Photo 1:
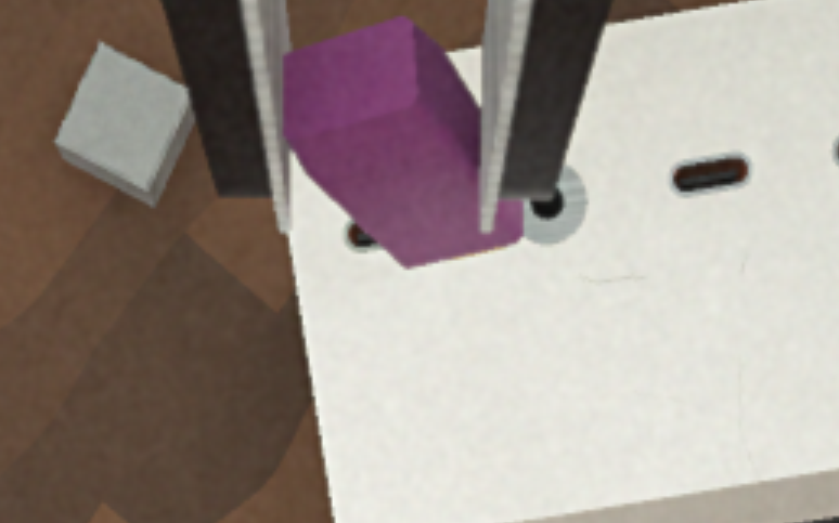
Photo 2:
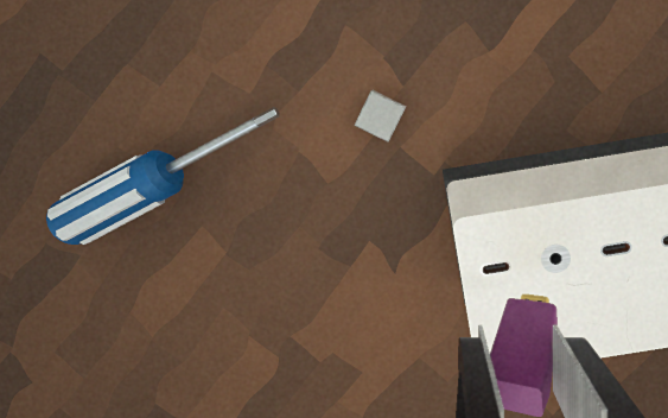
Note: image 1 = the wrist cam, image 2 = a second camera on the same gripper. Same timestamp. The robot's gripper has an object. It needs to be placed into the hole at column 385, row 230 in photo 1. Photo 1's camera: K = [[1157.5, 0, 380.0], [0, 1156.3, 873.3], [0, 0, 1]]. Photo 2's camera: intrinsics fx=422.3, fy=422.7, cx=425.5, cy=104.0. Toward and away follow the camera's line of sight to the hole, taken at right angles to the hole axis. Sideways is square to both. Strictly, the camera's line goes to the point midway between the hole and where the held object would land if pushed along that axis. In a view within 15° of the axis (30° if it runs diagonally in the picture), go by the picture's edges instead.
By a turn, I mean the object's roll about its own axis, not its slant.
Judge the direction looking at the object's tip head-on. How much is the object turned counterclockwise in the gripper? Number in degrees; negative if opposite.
-5
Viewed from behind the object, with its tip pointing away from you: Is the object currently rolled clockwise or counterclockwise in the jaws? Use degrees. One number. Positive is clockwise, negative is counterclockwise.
-5
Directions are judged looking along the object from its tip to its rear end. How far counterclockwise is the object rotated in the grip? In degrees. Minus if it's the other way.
-5
